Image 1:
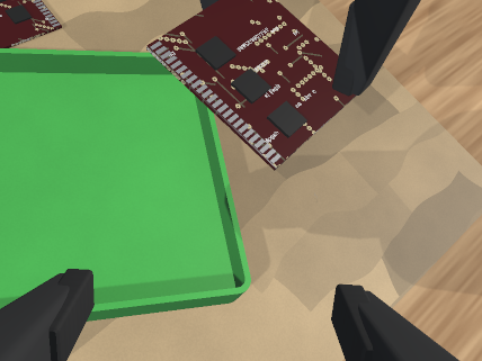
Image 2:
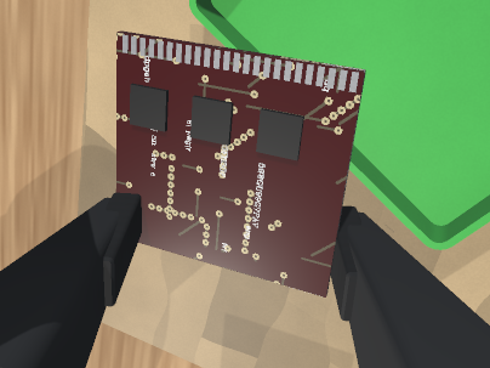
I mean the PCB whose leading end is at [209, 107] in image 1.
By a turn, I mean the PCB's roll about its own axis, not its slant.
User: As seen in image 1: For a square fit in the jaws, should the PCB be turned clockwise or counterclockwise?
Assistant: Counterclockwise

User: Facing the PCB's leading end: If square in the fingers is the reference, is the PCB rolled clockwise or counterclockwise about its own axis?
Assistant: Clockwise

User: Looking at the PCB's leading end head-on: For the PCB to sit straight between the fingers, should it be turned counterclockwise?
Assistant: Yes

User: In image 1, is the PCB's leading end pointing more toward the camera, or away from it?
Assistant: Toward
